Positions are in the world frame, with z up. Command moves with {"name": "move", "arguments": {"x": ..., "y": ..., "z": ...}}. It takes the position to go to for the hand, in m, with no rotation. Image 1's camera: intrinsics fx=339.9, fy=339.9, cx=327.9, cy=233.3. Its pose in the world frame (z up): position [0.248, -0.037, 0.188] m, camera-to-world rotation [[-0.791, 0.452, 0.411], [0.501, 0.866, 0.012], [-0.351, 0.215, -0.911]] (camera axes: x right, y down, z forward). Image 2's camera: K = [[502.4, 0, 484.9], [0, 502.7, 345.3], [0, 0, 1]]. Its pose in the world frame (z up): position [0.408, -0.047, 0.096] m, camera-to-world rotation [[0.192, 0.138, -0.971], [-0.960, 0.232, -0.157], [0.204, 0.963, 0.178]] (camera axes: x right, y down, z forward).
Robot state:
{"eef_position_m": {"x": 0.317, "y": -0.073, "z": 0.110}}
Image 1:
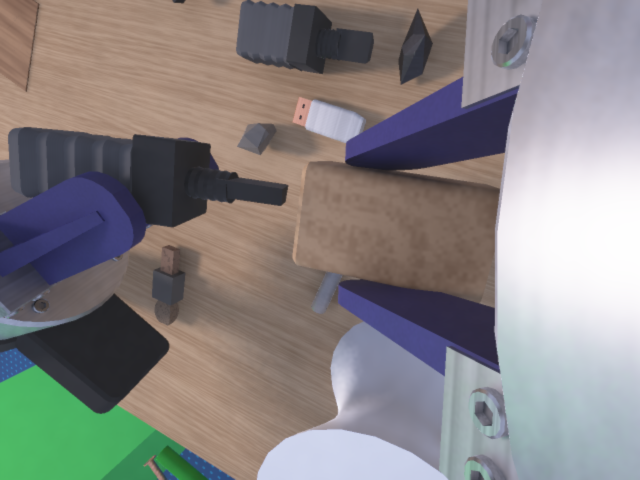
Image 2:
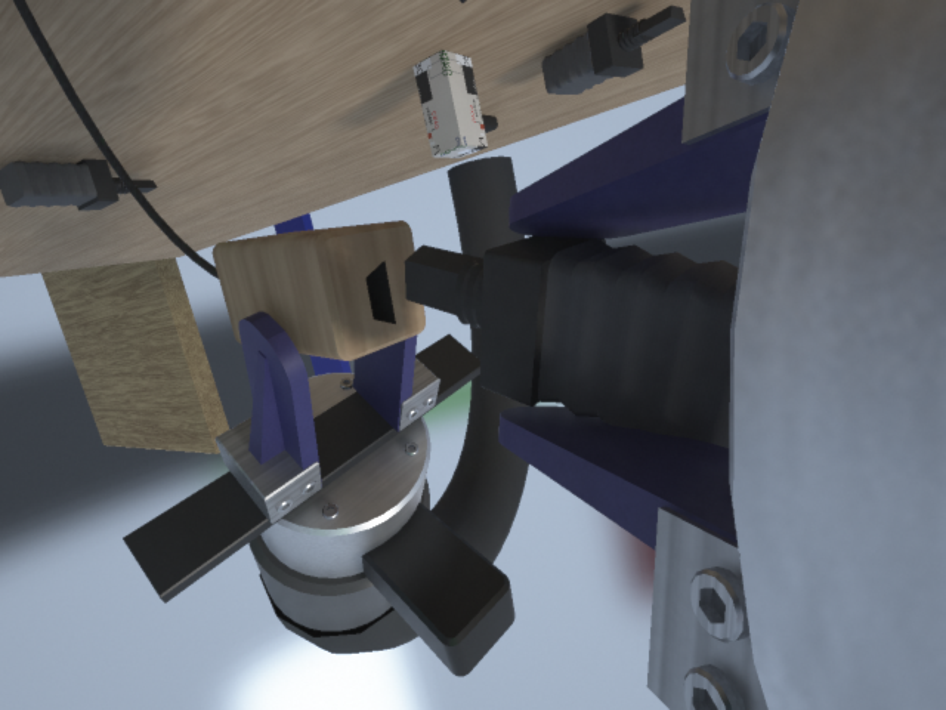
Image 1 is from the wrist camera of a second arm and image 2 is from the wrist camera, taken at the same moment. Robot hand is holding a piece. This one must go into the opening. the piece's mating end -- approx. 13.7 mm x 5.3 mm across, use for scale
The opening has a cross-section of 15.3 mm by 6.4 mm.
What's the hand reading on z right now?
0.110
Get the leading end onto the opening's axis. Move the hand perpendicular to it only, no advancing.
{"name": "move", "arguments": {"x": 0.318, "y": -0.071, "z": 0.114}}
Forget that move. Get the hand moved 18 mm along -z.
{"name": "move", "arguments": {"x": 0.317, "y": -0.073, "z": 0.092}}
